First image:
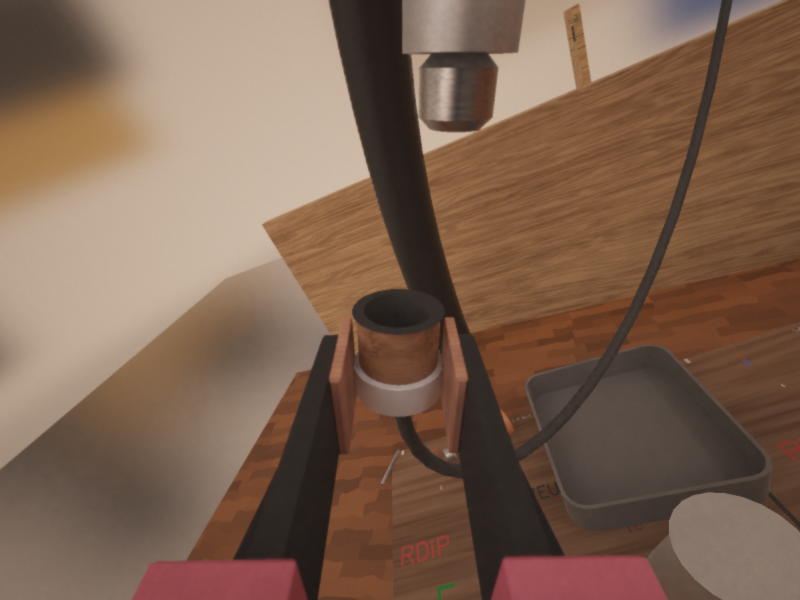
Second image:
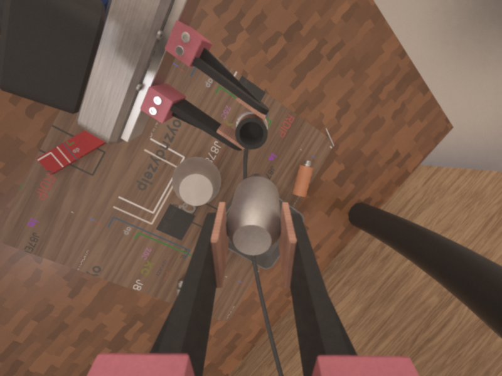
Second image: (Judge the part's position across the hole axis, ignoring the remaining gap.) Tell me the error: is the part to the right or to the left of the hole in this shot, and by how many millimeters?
To the right, 4.0 millimeters
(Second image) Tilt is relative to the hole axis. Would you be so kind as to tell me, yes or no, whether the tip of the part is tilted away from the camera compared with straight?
Yes
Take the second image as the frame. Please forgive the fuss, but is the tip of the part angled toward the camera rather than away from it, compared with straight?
No
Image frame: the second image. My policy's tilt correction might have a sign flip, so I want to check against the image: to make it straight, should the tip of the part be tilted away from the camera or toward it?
The tip should be tilted toward the camera.
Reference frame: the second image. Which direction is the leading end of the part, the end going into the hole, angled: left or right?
right
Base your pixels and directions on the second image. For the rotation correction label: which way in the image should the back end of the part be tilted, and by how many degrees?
Right, 3°
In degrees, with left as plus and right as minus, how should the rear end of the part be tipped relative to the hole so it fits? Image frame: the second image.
-3°
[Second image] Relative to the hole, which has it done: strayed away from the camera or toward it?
away
